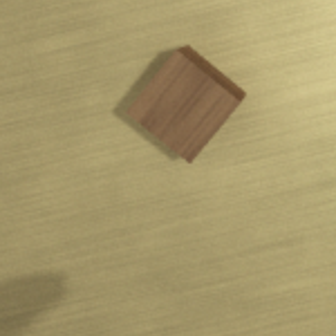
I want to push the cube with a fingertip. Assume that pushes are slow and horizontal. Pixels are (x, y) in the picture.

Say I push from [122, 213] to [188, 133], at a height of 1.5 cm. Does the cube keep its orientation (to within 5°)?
No
